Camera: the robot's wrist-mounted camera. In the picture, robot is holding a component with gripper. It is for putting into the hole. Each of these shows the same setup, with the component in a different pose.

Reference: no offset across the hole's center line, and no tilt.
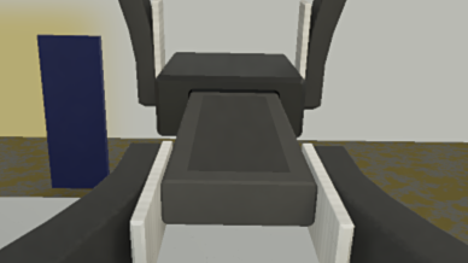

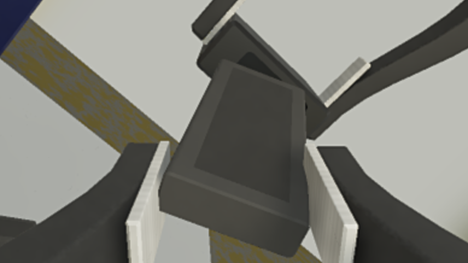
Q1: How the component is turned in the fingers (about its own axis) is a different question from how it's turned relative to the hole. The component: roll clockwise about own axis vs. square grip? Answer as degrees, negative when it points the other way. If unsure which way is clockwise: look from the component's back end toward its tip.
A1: 18.5

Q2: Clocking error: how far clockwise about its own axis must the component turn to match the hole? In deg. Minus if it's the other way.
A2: 22.6
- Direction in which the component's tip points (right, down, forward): [0.13, -0.49, 0.86]

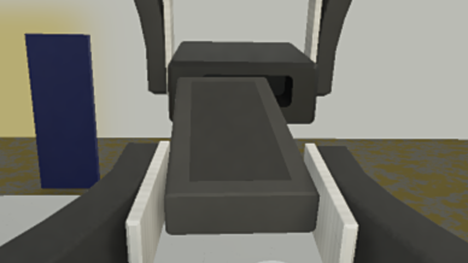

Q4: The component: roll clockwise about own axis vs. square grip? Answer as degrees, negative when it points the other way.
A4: 0.2

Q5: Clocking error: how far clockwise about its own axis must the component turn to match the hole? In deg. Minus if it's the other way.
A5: 0.0
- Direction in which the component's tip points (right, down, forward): [-0.06, -0.47, 0.88]
